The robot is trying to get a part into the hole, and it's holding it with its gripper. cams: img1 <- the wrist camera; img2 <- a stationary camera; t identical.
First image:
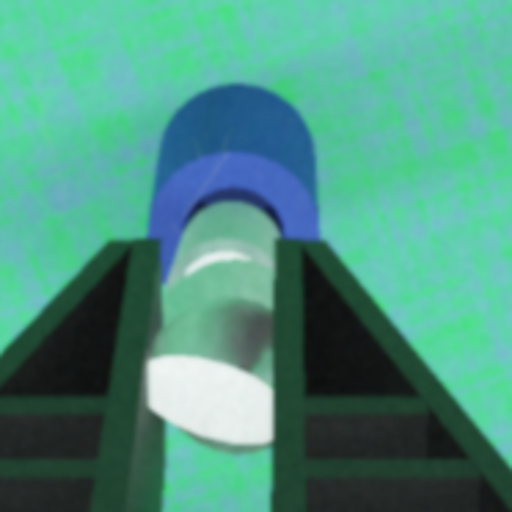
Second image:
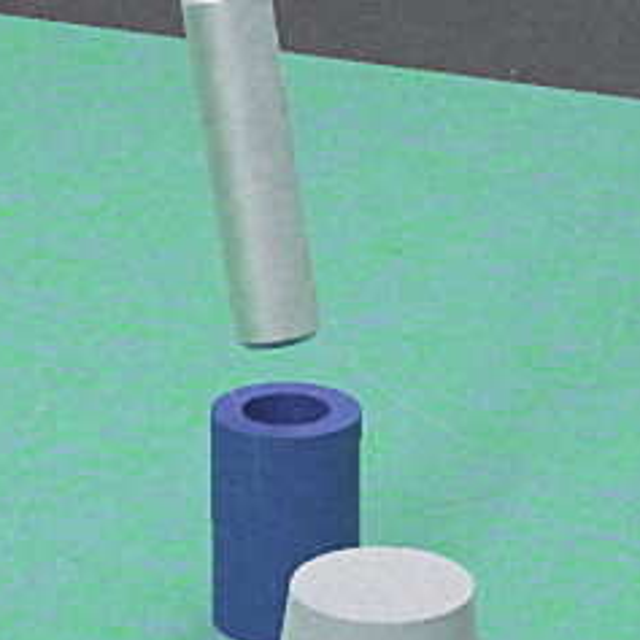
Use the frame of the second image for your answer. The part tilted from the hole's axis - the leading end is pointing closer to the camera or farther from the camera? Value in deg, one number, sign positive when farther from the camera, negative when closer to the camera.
-9.7
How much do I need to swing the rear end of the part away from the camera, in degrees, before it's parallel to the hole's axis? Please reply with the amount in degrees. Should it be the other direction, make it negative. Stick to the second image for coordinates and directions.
-9.7
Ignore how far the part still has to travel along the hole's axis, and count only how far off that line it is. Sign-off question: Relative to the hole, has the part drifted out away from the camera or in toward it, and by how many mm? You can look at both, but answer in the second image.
Out away from the camera, 0.7 mm
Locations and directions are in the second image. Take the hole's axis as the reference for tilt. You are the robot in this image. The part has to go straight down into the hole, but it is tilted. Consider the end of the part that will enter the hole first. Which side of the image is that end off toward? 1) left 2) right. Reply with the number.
2
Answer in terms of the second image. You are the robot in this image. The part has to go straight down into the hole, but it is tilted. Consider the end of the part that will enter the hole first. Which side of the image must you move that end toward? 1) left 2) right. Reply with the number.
1
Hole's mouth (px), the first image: [233, 236]
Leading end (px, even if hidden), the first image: [231, 252]
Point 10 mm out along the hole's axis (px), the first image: [231, 271]
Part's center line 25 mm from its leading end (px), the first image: [227, 283]
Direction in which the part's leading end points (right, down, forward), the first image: [-0.01, -0.16, 0.99]
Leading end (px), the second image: [279, 341]
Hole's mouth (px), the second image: [285, 409]
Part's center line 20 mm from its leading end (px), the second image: [250, 155]
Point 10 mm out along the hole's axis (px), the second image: [286, 321]
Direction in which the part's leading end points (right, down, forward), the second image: [0.15, 0.94, 0.31]
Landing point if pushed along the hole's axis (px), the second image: [279, 407]
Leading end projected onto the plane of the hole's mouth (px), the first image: [232, 226]
